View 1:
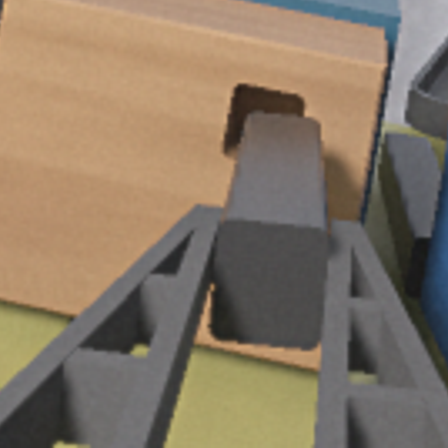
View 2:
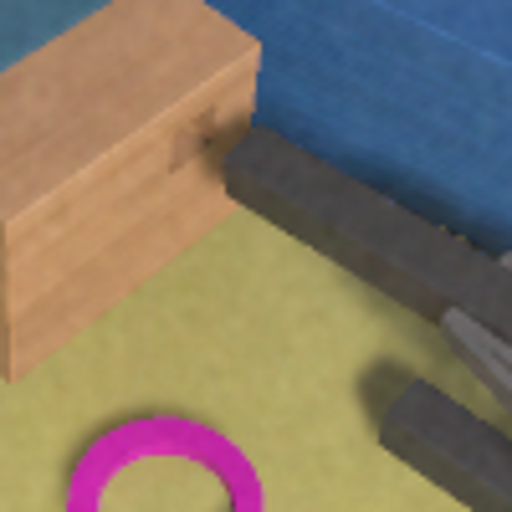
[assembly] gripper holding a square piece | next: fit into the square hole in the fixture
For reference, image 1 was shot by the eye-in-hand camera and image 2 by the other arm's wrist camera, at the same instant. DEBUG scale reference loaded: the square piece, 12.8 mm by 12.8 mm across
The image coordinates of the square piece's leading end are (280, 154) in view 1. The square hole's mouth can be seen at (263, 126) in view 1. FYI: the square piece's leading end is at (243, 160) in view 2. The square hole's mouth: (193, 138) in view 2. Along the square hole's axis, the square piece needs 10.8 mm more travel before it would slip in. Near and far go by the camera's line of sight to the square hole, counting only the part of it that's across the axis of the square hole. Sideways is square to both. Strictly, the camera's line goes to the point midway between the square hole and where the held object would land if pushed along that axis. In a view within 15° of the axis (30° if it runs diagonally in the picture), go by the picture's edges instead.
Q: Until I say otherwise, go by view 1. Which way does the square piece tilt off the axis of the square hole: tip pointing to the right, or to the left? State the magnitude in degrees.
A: left, 1 degree
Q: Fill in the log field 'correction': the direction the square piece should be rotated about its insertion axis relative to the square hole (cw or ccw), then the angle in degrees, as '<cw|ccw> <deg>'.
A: cw 5
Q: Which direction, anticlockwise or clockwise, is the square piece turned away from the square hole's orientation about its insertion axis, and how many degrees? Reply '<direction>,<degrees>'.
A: anticlockwise,5
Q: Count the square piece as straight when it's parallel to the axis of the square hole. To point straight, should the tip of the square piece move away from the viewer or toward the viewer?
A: toward
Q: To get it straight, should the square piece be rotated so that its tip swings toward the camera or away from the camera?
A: Toward the camera
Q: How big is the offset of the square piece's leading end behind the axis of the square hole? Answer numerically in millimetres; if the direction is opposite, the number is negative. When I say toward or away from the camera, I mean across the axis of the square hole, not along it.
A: 0
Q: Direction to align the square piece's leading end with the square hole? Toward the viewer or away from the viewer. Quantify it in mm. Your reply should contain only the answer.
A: 0 mm
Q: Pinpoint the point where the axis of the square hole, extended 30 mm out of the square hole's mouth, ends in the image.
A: (247, 184)
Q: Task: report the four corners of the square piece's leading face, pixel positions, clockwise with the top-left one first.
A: (246, 111), (321, 118), (314, 198), (238, 191)
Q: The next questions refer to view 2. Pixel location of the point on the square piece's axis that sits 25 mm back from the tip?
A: (338, 217)
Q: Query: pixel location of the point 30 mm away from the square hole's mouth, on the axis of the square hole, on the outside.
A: (300, 220)
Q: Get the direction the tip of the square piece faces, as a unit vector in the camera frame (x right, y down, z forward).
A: [-0.75, -0.42, 0.52]
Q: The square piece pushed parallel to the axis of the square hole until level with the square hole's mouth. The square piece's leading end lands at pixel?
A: (206, 131)
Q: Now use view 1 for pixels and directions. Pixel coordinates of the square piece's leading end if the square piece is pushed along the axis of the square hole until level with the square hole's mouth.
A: (284, 135)
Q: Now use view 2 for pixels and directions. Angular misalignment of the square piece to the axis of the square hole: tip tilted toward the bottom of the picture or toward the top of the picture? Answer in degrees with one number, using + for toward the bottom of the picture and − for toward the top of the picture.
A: +5
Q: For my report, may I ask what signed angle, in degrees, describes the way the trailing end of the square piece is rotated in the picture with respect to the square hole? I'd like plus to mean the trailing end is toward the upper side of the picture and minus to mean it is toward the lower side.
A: +5°
